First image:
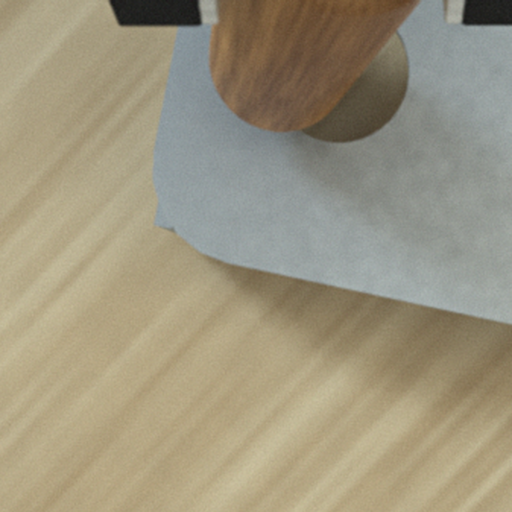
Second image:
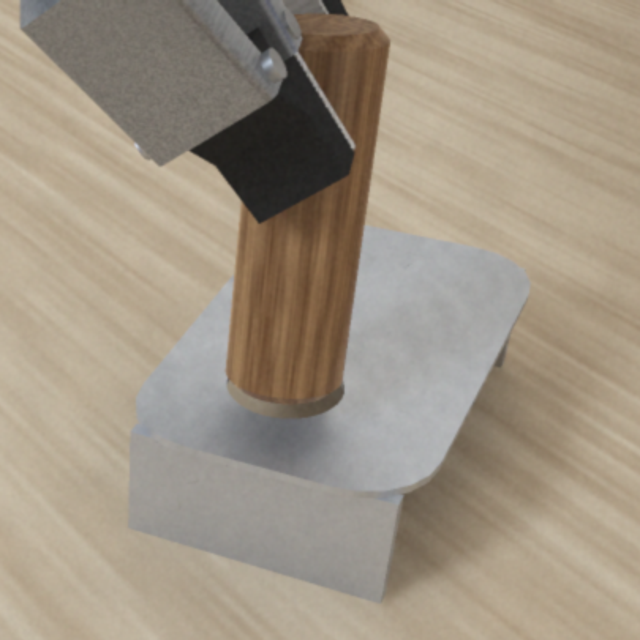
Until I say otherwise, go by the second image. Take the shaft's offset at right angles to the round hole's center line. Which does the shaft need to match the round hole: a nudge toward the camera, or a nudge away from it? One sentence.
It needs a nudge away from the camera.
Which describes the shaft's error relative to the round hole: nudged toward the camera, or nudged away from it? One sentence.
It's nudged toward the camera.
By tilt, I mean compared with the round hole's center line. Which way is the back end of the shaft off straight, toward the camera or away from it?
Away from the camera, by 9°.
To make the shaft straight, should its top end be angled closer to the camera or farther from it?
It should be angled closer to the camera.
